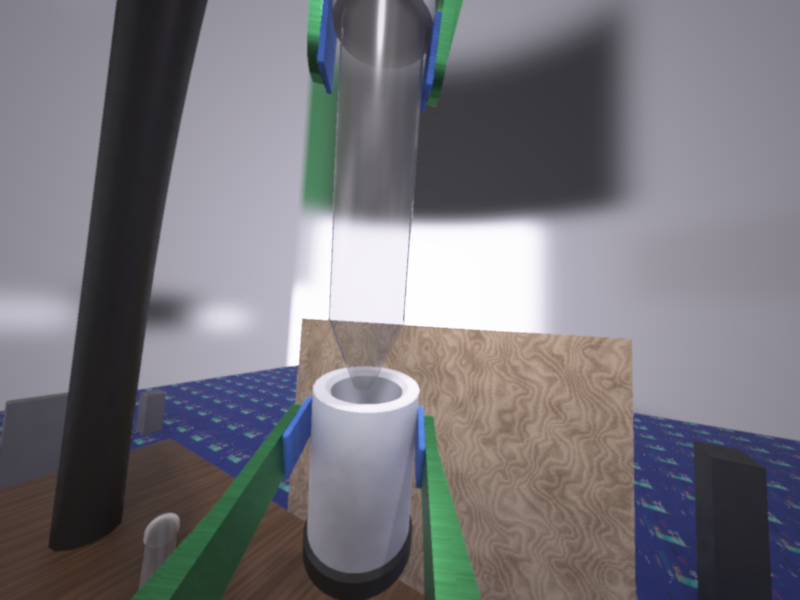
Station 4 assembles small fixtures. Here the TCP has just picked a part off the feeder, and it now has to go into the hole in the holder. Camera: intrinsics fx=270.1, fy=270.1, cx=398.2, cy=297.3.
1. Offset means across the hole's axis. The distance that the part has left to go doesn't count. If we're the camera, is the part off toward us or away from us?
toward us
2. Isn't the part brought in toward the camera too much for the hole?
Yes
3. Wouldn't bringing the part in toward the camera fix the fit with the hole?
No
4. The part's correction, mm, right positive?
1.5 mm
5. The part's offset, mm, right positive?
-1.5 mm
